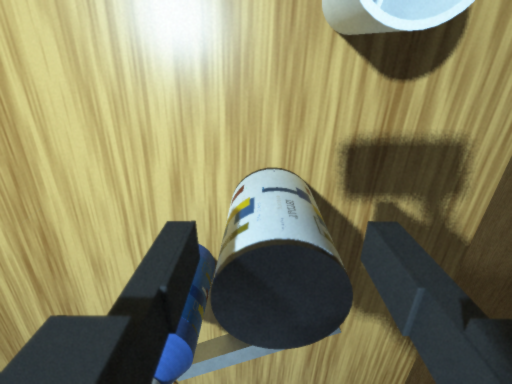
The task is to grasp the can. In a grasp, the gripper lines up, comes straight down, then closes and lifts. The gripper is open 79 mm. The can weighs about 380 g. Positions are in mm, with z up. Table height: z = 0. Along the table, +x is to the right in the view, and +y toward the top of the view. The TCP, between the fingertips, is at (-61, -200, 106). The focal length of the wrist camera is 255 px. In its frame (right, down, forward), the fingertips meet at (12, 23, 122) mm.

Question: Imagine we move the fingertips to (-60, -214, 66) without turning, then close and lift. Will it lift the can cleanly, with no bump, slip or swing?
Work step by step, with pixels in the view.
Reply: Open fingertips: (215, 222) and (338, 222)
Their height above the table: 66 mm
Way in: clear.
The fingers overlap it by 44 mm from their tips.
Width at the pads: 69 mm
Once gripped, the pads press on it about 20° from head-on.
Weight: about 380 g
Center of mass: (275, 241), 23 mm horizontally from the middle of where it's gripped
The pads can hold that.
Answer: Yes.

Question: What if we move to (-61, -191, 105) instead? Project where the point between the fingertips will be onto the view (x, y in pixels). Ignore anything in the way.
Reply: (281, 223)

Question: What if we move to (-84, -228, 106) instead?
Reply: (235, 283)

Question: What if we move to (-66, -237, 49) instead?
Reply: (266, 236)

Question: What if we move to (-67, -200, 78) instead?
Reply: (266, 211)

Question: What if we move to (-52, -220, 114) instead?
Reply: (299, 285)

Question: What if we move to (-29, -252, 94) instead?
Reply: (328, 300)

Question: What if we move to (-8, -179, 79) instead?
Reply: (378, 178)

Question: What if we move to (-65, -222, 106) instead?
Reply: (270, 276)
